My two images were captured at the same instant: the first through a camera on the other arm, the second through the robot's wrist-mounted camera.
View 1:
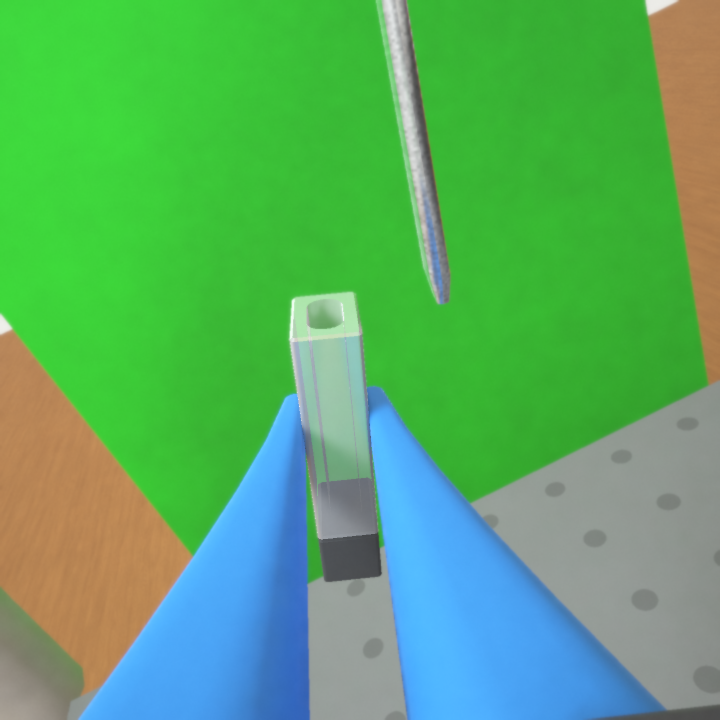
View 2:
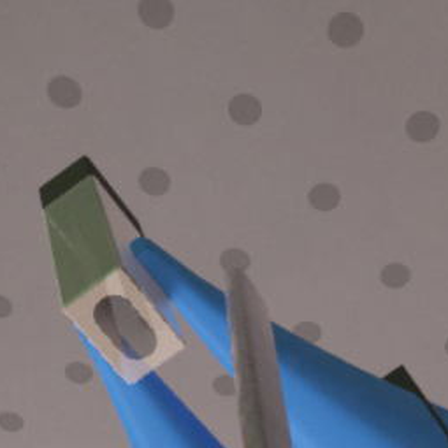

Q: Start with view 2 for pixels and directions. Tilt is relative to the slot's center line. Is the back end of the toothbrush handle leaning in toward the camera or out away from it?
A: toward
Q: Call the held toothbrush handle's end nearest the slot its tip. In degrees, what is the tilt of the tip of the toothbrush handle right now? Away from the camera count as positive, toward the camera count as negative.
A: +3°
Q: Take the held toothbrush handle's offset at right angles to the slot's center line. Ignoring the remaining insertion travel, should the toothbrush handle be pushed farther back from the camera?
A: Yes.
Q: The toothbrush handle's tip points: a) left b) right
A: b
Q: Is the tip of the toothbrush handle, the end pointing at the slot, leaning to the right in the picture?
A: Yes
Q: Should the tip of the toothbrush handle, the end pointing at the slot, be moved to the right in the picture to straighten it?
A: No
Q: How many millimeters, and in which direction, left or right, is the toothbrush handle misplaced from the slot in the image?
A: 16.7 mm, right
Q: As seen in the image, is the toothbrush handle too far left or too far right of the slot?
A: Too far right
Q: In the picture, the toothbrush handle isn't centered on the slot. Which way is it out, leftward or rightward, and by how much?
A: Rightward, 16.7 mm
